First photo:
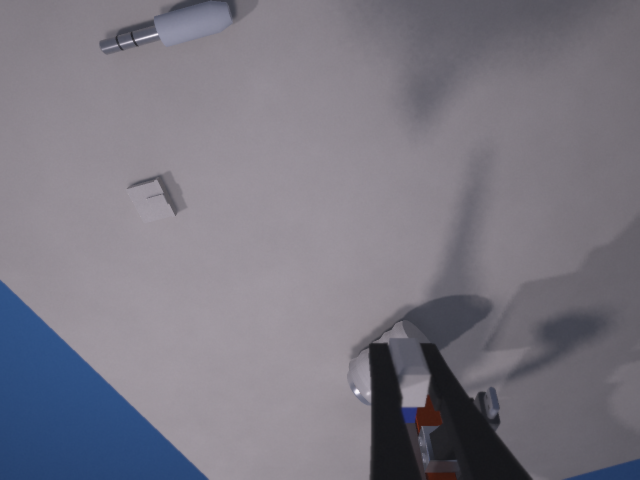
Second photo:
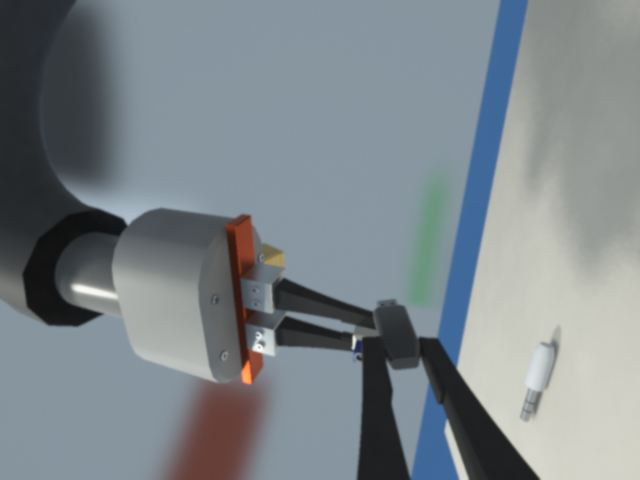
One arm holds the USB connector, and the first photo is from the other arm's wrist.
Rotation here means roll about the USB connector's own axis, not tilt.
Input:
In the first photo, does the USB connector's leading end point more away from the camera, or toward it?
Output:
toward
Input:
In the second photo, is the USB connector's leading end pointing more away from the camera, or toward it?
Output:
away
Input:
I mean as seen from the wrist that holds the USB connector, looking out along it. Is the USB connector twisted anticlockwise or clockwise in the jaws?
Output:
anticlockwise
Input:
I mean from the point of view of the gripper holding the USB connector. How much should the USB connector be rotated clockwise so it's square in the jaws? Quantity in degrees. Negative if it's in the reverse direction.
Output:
9.0
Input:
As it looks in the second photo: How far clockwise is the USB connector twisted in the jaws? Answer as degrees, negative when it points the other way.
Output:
-9.0
